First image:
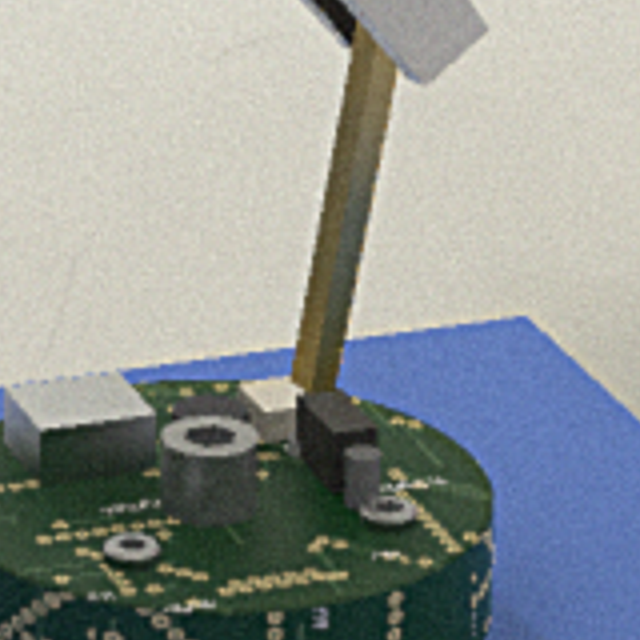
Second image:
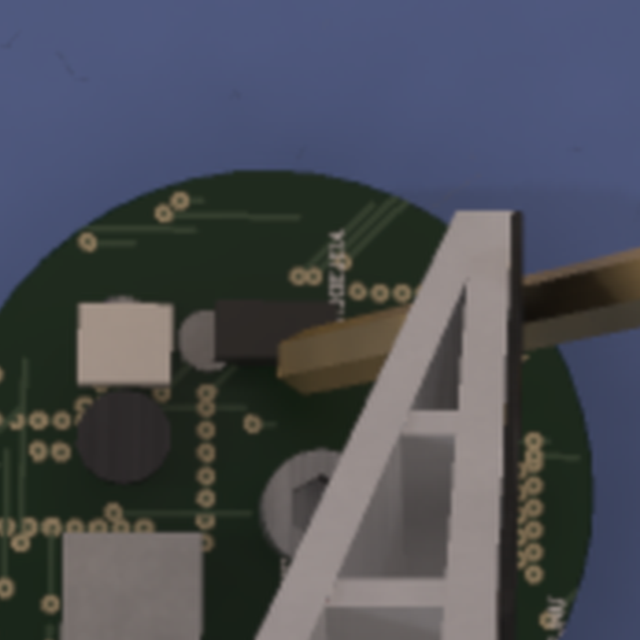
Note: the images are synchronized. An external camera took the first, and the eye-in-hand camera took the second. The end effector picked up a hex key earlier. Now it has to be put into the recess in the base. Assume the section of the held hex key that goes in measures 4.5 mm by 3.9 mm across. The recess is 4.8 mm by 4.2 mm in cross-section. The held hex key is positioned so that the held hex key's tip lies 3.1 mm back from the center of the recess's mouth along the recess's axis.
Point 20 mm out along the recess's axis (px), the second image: (343,489)
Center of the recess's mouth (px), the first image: (209,436)
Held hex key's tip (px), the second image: (302,362)
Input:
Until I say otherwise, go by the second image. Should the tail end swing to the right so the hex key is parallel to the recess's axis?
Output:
No
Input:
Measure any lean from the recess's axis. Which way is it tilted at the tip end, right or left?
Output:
left
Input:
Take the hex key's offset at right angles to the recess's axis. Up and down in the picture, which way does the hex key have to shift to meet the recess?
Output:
Down
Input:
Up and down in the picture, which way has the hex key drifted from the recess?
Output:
Up
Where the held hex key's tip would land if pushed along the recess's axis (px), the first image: (313,413)
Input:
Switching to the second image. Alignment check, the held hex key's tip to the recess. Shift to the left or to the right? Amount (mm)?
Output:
1.6 mm right
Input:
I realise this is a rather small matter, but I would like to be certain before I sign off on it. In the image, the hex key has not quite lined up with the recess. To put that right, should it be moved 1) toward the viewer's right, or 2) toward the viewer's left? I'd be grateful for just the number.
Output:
1
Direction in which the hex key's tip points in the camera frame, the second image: [-0.49, 0.10, 0.86]
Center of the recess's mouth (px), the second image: (321,507)
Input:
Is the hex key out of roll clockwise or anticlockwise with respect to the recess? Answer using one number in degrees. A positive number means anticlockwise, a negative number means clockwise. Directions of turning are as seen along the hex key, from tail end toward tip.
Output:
0
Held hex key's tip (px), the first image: (313,379)
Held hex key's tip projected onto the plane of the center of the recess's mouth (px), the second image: (299,367)
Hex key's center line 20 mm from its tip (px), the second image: (433,333)
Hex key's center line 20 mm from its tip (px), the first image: (347,203)
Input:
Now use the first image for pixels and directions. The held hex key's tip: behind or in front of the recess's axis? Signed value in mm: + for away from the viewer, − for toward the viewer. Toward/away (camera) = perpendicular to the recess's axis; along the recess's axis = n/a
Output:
5.1
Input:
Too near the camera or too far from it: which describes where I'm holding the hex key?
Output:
Too far from it.
